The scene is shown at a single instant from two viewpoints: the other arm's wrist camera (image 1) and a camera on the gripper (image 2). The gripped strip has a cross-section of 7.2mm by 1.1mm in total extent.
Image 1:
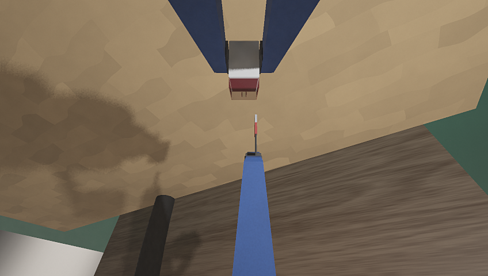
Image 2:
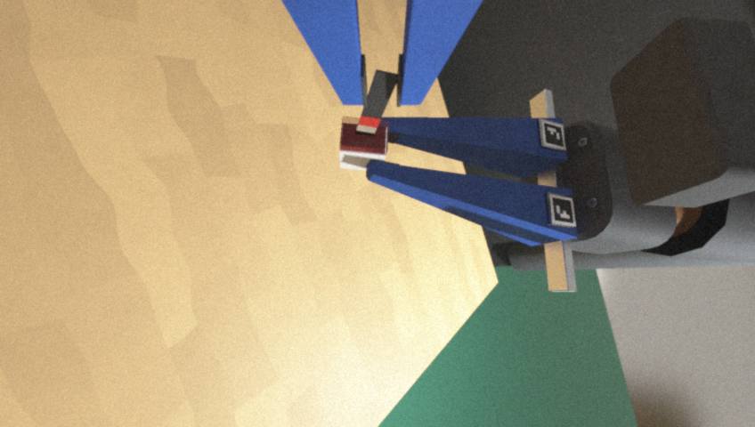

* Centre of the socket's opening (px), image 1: [243, 94]
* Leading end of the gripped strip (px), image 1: [255, 116]
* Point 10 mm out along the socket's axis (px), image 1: [243, 113]
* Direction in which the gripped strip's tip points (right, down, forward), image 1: [0.01, -0.98, 0.21]
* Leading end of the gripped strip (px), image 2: [365, 130]
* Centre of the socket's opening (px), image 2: [364, 132]
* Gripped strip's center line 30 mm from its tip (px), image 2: [385, 78]
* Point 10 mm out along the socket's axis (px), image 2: [366, 119]
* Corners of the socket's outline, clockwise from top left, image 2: [355, 129], [374, 131], [374, 135], [355, 133]
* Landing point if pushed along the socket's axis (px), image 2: [363, 145]
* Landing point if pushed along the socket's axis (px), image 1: [255, 94]
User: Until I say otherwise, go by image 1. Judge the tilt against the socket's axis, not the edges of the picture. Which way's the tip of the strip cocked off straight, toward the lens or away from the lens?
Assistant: Away
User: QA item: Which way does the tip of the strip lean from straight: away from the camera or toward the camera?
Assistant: The tip leans 7° away from the camera.
